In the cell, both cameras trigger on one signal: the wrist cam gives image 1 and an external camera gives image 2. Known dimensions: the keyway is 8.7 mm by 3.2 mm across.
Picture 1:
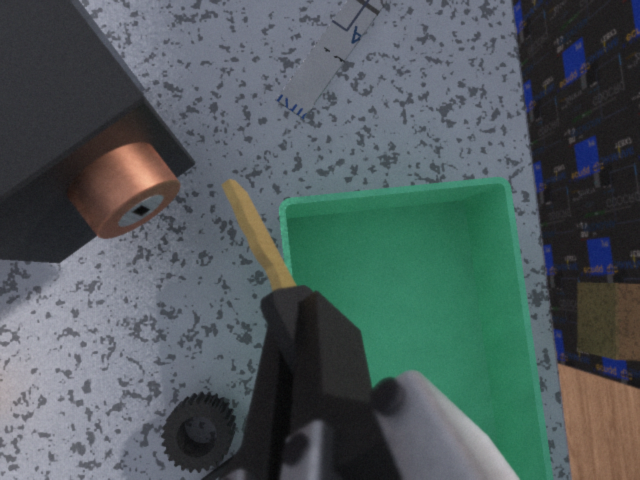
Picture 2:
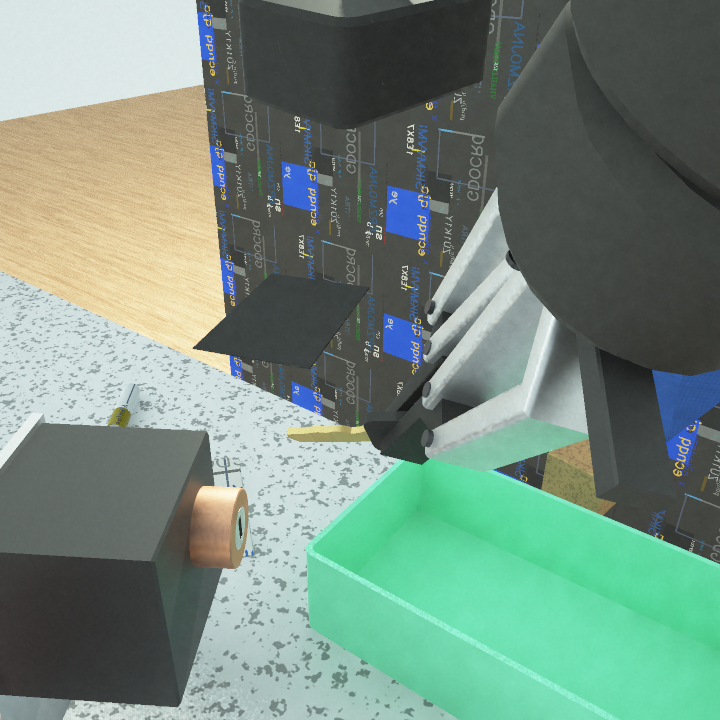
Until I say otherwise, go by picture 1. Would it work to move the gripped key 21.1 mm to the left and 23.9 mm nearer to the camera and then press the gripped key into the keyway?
Not yet. That move goes the wrong way. Tilt the gripped key's tail end 11° to the right and 10° further from the camera, pivoting on its tip. Twist it 25° clockwise, as seen from its tail end. Shift the gripped key 21.1 mm to the left and 23.9 mm further from the camera. Then push it straight in.
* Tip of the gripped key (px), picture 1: [228, 182]
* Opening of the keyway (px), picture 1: [141, 210]
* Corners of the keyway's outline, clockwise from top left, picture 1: [131, 212], [141, 204], [150, 209], [141, 216]
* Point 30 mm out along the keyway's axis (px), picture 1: [208, 297]
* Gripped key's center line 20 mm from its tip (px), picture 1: [267, 257]
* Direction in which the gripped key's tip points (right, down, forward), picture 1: [-0.47, -0.85, 0.23]
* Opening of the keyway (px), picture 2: [240, 528]
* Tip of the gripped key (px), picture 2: [288, 433]
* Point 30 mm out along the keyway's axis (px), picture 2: [331, 533]
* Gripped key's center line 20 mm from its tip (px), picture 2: [344, 432]
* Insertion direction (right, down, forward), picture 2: [-1.00, -0.04, 0.05]
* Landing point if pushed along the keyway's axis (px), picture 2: [249, 431]
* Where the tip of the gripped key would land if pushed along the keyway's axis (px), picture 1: [193, 137]
